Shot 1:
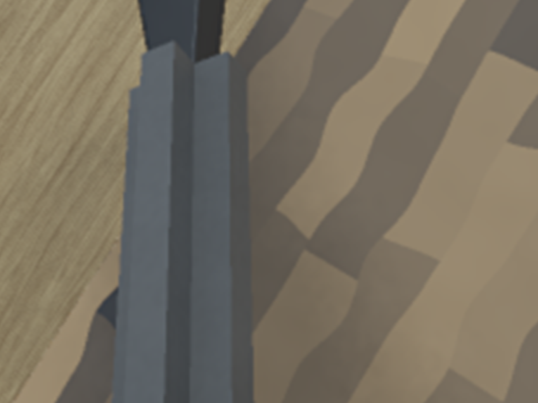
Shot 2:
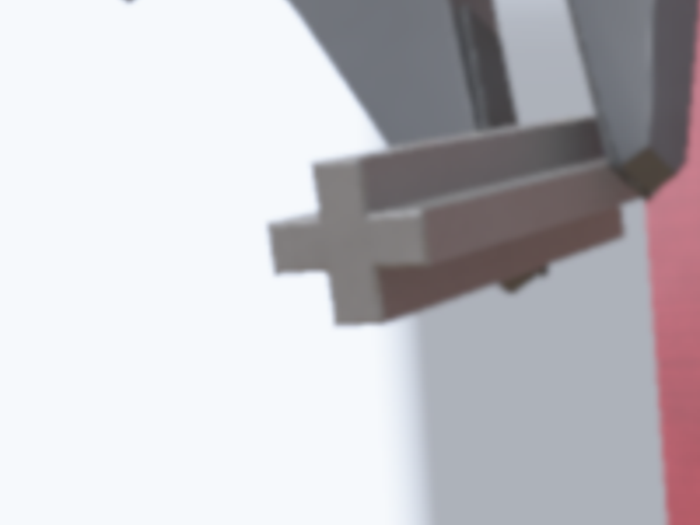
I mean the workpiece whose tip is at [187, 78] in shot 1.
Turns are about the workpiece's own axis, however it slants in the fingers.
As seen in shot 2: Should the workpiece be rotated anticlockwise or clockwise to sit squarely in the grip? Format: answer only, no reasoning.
anticlockwise
